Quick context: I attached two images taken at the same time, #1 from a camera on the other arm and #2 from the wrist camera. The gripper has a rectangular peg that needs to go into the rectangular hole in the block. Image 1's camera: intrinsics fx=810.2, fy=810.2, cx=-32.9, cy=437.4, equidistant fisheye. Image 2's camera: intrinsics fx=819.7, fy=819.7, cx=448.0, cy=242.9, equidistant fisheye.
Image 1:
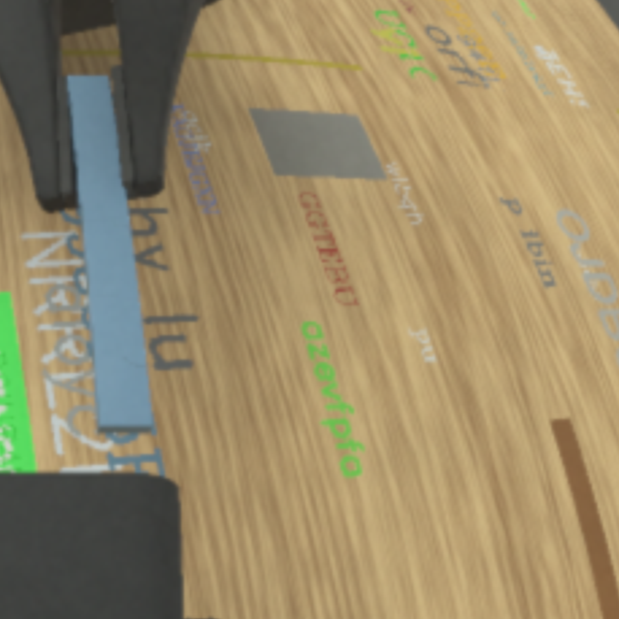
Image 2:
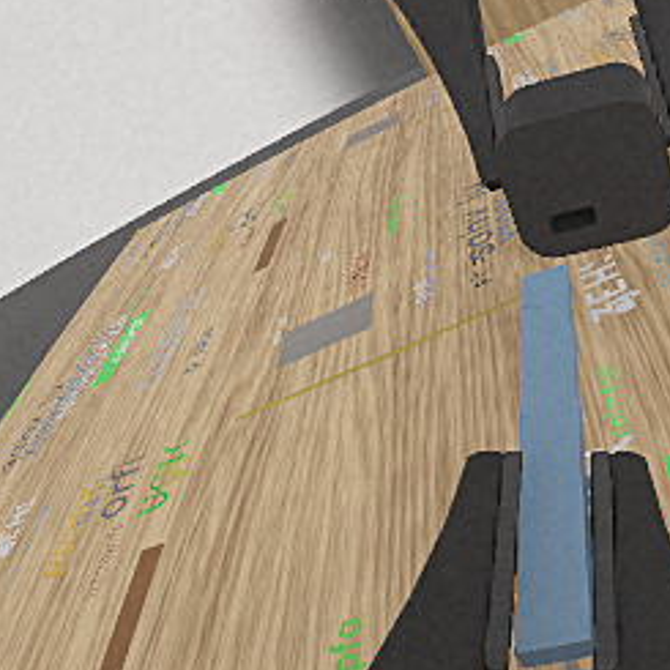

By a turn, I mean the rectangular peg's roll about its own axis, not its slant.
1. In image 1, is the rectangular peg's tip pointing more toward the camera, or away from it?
Toward
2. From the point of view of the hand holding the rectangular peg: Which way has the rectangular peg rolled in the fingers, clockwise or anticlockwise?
Anticlockwise
